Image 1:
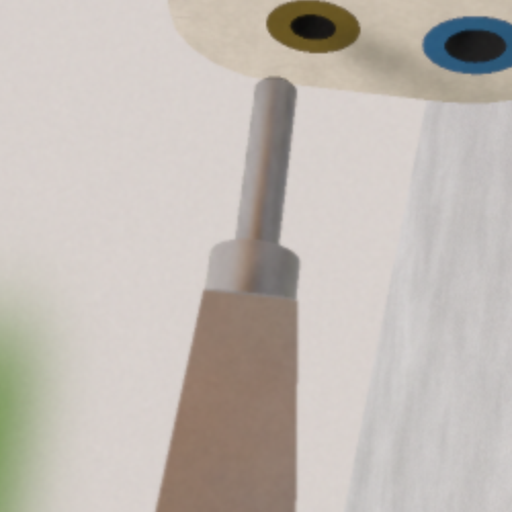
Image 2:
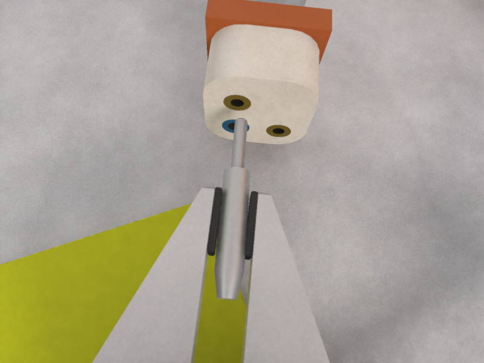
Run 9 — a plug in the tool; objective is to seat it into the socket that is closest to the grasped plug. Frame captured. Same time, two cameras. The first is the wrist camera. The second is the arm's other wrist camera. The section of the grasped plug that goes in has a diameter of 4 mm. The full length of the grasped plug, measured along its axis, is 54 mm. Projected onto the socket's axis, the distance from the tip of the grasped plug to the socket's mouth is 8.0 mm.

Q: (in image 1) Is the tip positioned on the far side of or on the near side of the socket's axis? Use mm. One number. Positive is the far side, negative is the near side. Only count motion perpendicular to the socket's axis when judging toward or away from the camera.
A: -2

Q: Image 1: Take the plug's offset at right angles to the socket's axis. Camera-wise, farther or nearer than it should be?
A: Nearer

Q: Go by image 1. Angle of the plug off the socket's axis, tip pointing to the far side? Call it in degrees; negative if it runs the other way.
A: 1.2
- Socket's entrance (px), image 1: (313, 27)
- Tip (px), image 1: (276, 84)
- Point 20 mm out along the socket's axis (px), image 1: (293, 211)
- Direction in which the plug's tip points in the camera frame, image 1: [0.11, -0.92, 0.38]
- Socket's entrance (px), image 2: (237, 102)
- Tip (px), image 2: (241, 120)
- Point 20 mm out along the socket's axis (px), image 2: (231, 157)
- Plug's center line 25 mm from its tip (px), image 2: (235, 194)
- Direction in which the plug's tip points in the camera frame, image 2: [0.07, -0.93, 0.36]
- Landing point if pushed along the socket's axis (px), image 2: (243, 98)
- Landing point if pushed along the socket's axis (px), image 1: (285, 12)

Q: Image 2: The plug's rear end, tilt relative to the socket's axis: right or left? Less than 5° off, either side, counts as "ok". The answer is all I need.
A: ok
